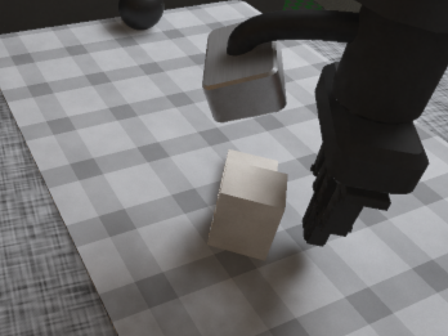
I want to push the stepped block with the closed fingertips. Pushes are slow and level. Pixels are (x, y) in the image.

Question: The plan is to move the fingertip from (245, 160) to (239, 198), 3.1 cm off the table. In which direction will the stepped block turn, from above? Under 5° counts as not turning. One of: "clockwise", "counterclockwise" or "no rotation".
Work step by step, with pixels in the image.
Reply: In the image, it goes mostly down.
The center of mass is at (246, 202). Projected to the push's height, it's at (251, 187).
The push's line passes left of the center of mass.
Pushing down, left of the center of mass, turns it counterclockwise.
Answer: counterclockwise
